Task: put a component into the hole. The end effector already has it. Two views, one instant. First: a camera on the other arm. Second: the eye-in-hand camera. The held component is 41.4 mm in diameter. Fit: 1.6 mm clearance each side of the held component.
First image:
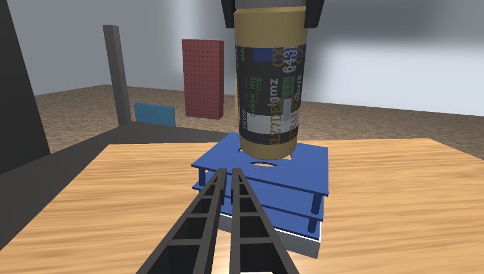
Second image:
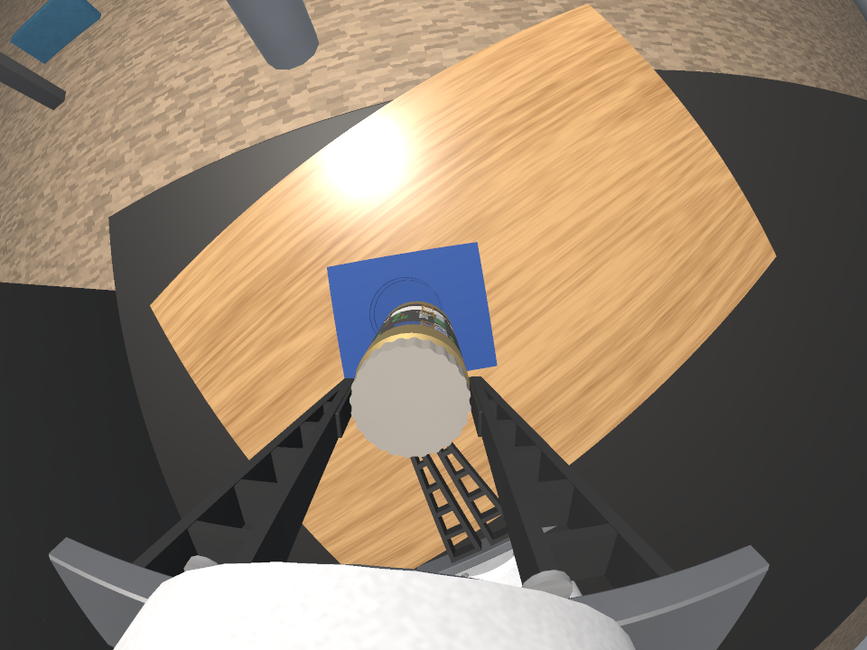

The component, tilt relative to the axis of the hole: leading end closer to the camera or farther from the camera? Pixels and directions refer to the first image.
Farther
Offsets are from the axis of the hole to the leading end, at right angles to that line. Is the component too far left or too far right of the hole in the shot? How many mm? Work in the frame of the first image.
Right, 2 mm
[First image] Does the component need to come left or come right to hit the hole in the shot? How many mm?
Left, 2 mm
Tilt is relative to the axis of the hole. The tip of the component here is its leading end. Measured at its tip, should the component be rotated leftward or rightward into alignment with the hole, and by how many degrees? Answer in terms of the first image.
Leftward, 3°
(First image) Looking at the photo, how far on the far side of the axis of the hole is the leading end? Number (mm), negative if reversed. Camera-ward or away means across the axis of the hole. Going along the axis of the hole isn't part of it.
-15
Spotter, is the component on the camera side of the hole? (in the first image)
Yes
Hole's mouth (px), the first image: [264, 153]
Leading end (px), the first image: [267, 145]
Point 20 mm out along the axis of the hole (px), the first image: [266, 130]
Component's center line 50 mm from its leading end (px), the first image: [269, 78]
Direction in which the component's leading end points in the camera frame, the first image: [0.03, 0.87, 0.49]
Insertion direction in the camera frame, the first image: [-0.04, 0.93, 0.36]
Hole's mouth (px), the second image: [405, 313]
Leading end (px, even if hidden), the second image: [417, 336]
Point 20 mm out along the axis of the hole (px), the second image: [403, 313]
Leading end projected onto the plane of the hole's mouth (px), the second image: [418, 335]
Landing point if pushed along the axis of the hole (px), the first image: [266, 161]
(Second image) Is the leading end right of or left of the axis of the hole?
Right
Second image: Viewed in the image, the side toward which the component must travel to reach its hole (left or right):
Left
